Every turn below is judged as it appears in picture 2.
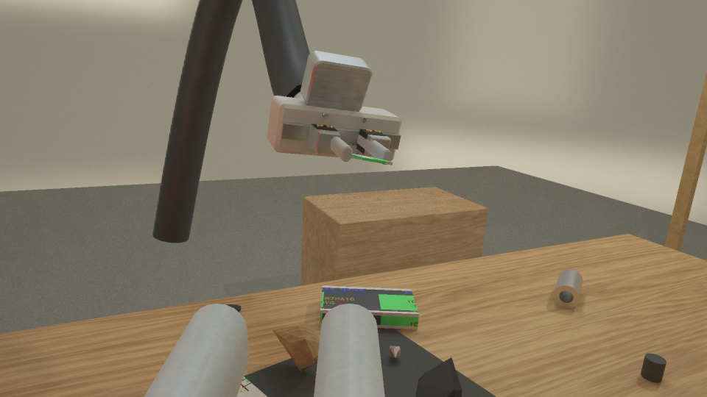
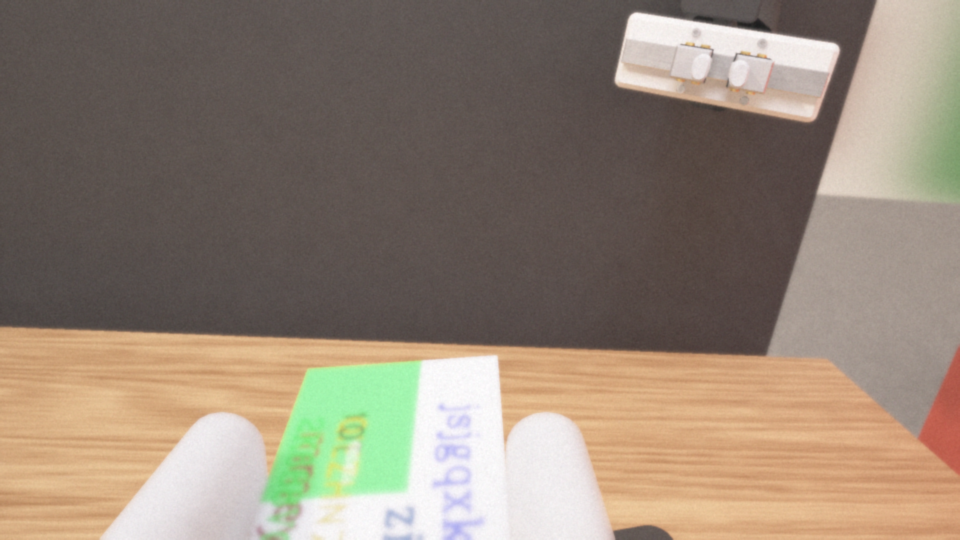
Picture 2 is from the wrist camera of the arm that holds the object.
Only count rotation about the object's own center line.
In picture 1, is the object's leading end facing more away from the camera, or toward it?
toward
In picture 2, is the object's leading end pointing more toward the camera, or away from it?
away
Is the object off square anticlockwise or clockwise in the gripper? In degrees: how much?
anticlockwise, 5°
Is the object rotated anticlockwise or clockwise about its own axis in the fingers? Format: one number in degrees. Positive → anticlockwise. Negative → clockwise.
5
